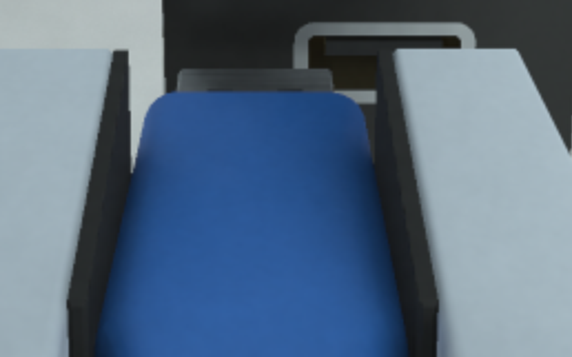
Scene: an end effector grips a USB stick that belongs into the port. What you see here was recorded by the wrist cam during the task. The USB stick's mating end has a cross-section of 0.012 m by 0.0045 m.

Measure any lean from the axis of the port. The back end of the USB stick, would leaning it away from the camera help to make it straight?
Yes
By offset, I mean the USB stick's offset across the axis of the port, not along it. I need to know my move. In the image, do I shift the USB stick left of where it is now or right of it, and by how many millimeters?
Right of it, 11 mm
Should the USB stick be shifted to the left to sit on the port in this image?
No
